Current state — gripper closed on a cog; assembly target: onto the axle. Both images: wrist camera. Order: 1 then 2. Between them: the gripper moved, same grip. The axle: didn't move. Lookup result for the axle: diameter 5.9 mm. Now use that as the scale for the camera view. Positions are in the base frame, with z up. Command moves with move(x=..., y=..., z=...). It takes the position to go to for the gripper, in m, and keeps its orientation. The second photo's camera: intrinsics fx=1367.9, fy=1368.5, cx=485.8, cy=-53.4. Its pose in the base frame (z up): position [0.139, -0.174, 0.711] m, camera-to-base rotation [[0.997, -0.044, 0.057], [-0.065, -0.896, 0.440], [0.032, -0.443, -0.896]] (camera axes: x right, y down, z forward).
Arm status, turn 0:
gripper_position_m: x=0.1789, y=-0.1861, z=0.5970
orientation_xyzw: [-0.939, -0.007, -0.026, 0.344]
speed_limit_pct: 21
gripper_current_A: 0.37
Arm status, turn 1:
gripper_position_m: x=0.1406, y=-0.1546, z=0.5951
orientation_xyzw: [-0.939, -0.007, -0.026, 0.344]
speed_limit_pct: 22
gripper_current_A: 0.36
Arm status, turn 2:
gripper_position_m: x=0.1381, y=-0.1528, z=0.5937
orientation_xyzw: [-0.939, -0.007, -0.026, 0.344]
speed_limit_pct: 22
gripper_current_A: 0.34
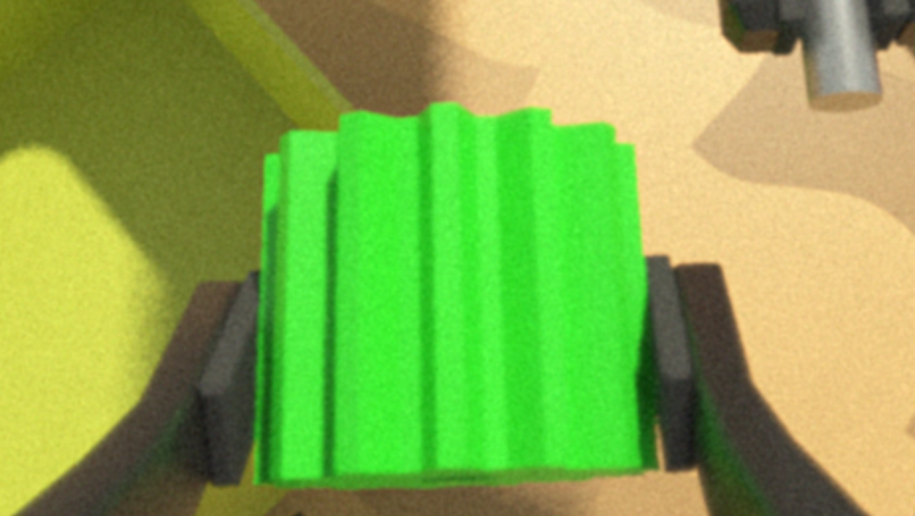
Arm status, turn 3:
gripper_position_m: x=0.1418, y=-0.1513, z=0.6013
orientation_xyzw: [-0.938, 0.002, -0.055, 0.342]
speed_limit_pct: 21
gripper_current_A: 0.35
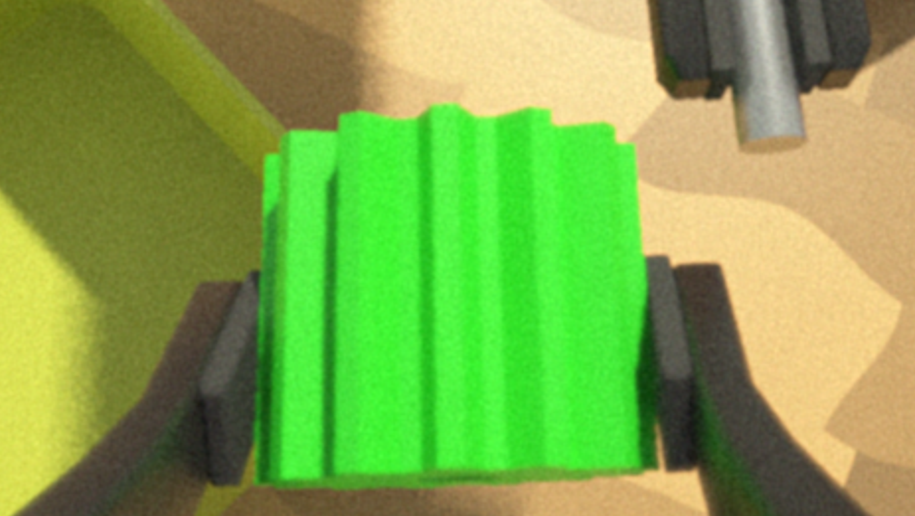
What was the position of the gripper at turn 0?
x=0.1789, y=-0.1861, z=0.5970
